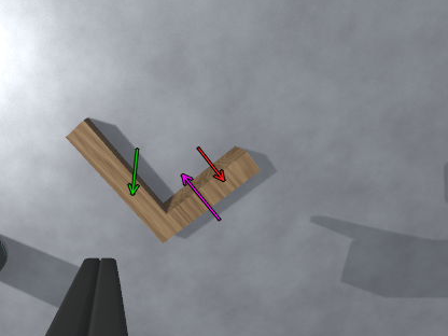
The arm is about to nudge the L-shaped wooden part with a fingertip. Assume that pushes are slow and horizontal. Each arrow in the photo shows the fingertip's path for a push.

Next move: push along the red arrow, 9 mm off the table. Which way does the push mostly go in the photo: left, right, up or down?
down

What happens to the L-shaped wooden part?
It slides, and turns clockwise by about 15° (seen from above).
